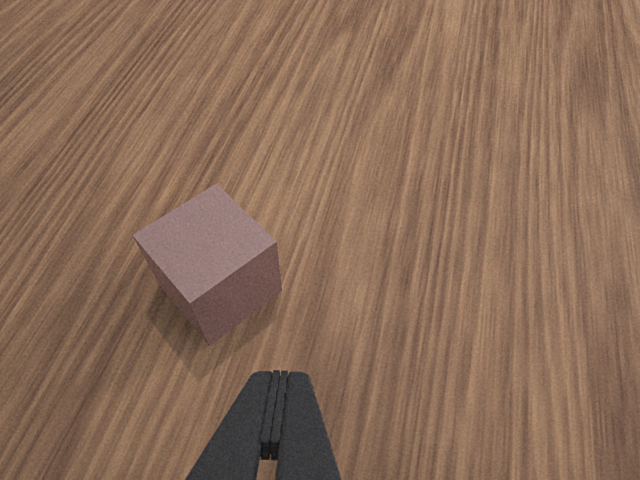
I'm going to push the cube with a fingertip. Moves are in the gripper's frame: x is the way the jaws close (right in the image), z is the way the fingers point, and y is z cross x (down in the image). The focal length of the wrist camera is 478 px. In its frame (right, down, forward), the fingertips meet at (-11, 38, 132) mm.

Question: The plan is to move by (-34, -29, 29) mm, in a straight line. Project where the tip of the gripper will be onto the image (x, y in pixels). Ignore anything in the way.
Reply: (182, 245)

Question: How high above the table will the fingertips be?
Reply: 25 mm

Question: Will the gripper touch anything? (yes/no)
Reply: yes
